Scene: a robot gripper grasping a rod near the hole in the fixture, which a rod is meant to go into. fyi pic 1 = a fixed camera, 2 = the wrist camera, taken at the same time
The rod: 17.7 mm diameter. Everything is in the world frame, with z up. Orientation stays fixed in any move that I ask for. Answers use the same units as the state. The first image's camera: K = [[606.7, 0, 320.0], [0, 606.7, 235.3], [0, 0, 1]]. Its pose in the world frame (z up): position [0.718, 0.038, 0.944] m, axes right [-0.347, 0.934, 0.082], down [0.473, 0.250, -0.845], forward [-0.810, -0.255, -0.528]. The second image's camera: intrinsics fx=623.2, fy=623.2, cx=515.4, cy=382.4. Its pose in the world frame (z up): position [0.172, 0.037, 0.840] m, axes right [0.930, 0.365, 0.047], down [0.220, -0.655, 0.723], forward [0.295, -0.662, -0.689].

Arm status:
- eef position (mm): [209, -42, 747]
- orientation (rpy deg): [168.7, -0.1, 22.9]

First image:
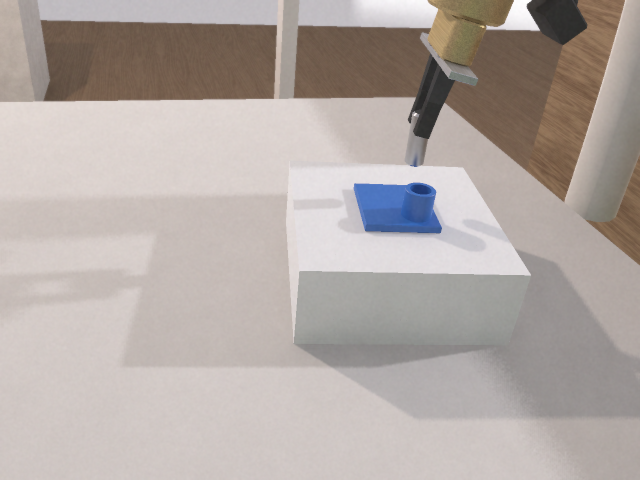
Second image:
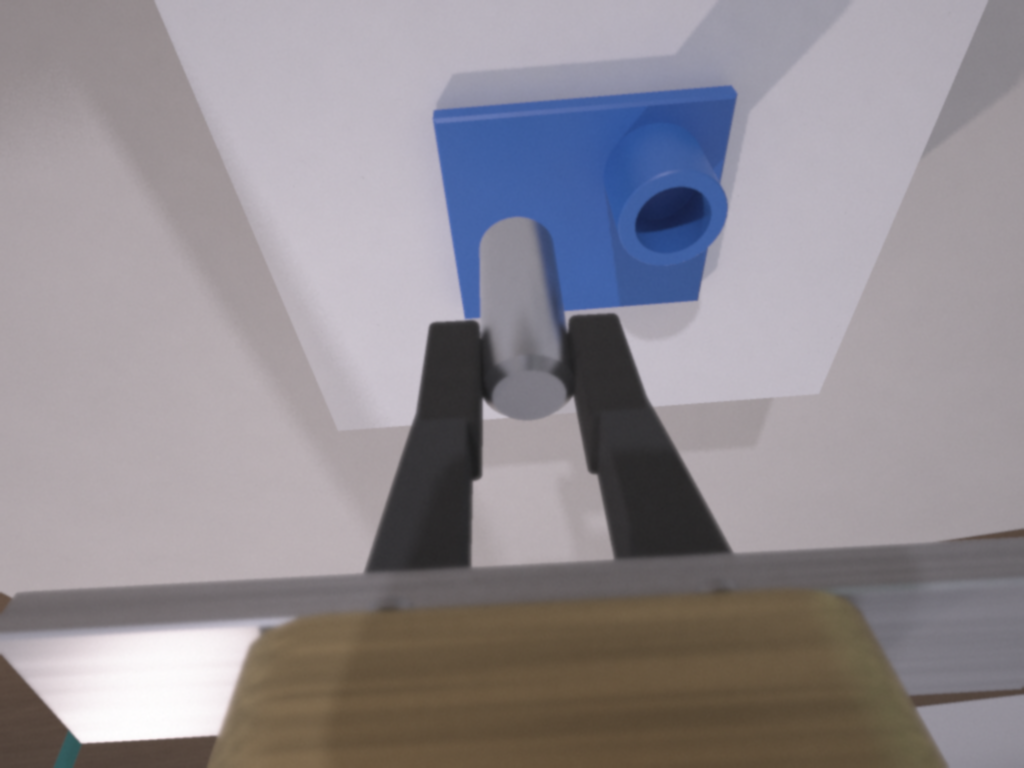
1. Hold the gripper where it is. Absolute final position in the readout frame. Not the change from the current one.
[209, -42, 747]

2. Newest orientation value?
[168.7, -0.1, 22.9]
